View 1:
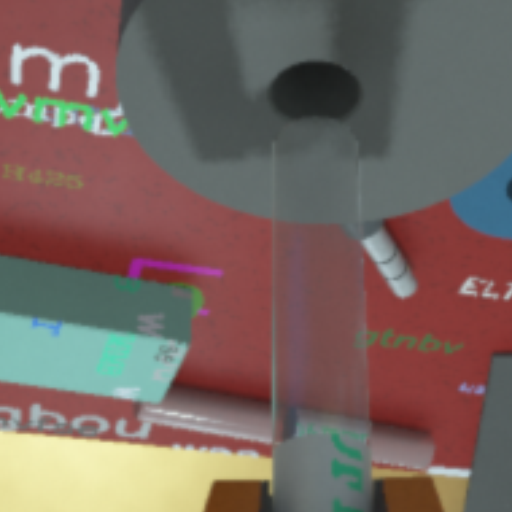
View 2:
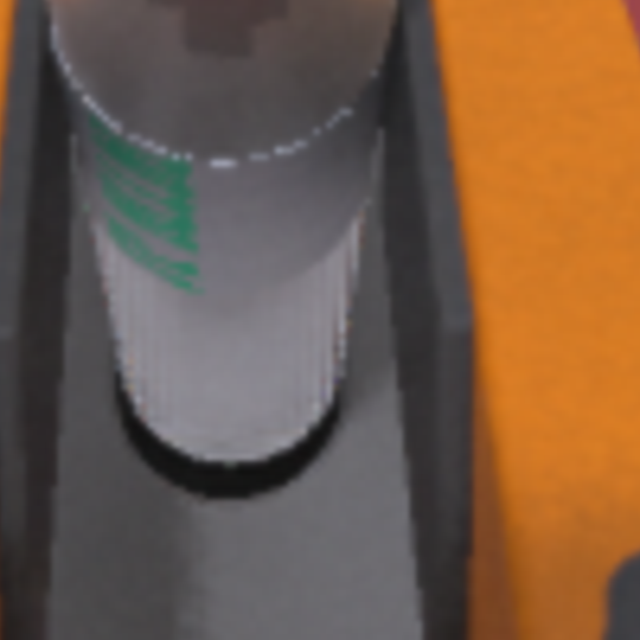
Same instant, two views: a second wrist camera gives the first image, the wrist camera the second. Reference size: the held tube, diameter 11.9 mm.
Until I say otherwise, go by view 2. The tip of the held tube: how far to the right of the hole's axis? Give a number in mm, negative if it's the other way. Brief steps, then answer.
Tip at (231, 351), hole at (229, 381)
Gap along the axis ≈ 8.2 mm
Pushed straight in, it lands at (231, 377)
Its miss has a component of 2.2 px right
Scale that way ≈ 18.05 px/mm
Offset = 2.2 / 18.05 = 0.1 mm
Answer: 0.1
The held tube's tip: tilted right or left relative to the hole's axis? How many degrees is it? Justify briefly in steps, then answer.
Tip at (231, 351)
50 mm back along its center line: (225, 133)
If it were straight, that would be at (227, 132)
The difference has a component of 2.1 px left
At about 25.02 px/mm, that's 2.1 / 25.02 = 0.1 mm
Its tail end leans asin(0.1 / 50) = 0° that way
Answer: 0 deg
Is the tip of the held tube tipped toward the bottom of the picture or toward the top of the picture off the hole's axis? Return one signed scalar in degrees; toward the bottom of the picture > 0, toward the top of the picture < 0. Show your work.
Tip at (231, 351)
50 mm back along its center line: (225, 133)
If it were straight, that would be at (227, 132)
The difference has a component of 1.3 px toward the bottom of the picture
At about 24.54 px/mm, that's 1.3 / 24.54 = 0.1 mm
Its tail end leans asin(0.1 / 50) = 0° that way
Answer: 0
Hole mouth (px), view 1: (315, 95)
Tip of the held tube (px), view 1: (315, 142)
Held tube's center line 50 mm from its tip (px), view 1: (322, 473)
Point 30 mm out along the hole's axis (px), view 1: (318, 274)
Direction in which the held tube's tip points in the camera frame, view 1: [-0.02, -0.90, 0.43]
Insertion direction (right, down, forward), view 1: [-0.02, -0.90, 0.43]
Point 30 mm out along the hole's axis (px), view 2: (227, 276)
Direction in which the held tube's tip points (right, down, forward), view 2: [0.00, 0.35, 0.94]
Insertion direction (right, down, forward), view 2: [0.00, 0.35, 0.94]
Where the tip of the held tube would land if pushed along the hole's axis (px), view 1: (314, 96)
